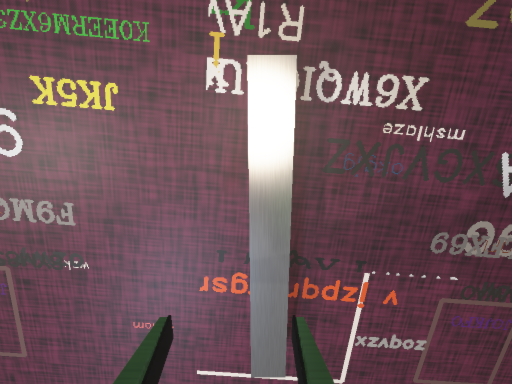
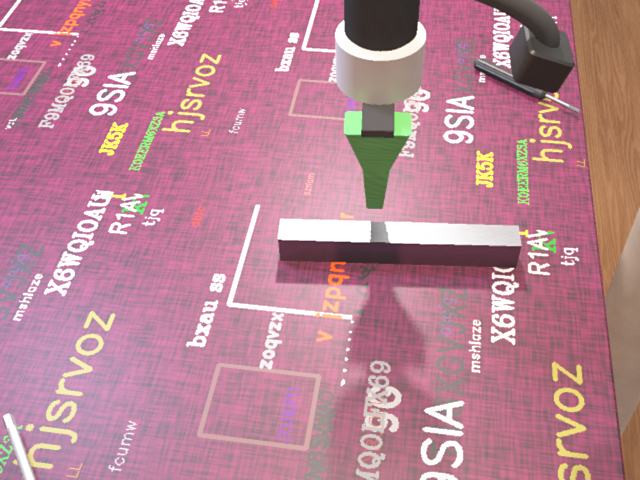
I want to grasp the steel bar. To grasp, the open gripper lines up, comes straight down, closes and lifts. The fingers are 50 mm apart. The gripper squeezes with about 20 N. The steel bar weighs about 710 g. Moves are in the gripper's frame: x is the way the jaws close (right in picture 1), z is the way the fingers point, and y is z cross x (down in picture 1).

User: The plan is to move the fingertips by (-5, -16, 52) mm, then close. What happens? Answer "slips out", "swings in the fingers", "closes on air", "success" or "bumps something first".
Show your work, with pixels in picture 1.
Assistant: Open fingertips: (185, 234) and (273, 234)
Their height above the table: 8 mm
Way in: a finger hits the steel bar at (276, 239).
Answer: bumps something first
